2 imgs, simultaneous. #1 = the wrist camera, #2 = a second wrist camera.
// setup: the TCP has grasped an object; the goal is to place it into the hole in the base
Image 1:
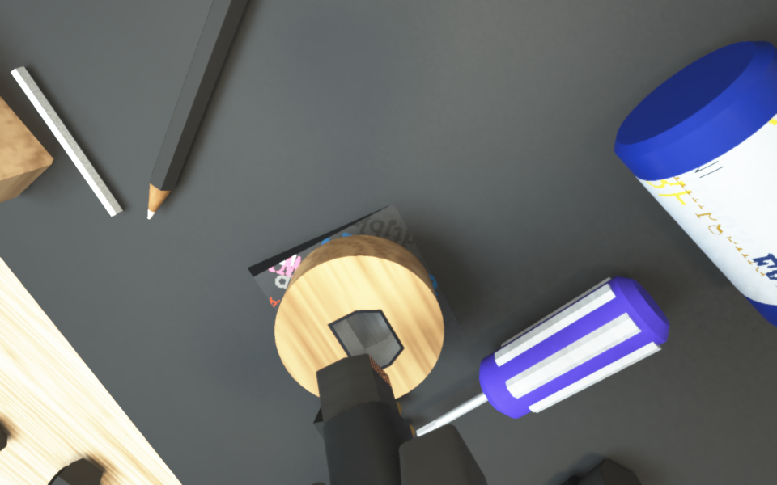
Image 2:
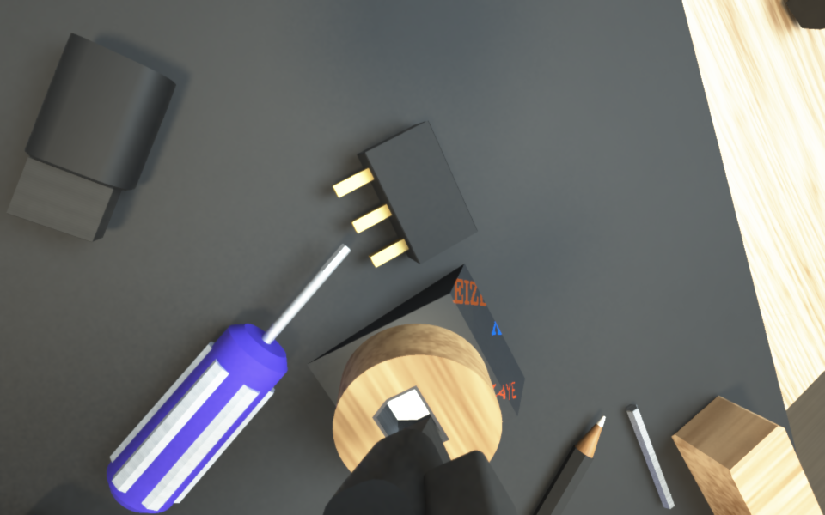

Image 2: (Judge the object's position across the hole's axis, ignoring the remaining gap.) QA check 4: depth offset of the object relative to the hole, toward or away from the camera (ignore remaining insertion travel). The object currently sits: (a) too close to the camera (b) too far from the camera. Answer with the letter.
a
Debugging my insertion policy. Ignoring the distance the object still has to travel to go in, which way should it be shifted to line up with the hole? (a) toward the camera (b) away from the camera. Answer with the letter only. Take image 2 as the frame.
b
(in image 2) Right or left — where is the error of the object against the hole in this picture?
Right
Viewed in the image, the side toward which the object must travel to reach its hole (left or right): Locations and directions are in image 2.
Left
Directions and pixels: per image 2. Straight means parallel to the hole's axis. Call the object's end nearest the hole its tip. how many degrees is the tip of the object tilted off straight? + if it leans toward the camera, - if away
-23°
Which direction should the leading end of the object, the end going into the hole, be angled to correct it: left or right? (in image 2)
left
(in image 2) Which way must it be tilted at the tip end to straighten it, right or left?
left
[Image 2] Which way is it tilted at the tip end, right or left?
right
